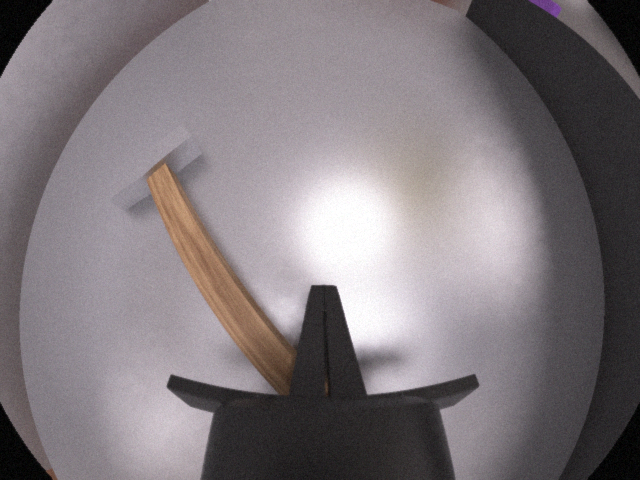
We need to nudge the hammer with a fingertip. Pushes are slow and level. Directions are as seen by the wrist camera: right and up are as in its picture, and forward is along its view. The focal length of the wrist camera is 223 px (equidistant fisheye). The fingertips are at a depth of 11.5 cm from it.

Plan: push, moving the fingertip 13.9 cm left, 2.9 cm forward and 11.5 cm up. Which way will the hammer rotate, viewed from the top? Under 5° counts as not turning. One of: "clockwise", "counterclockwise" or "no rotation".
counterclockwise
